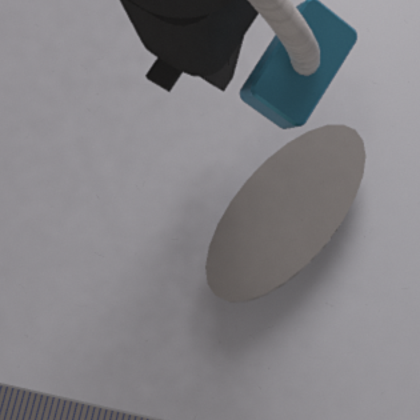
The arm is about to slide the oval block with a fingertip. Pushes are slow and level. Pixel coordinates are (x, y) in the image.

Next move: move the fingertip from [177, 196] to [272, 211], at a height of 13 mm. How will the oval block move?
It slides along with almost no turn.
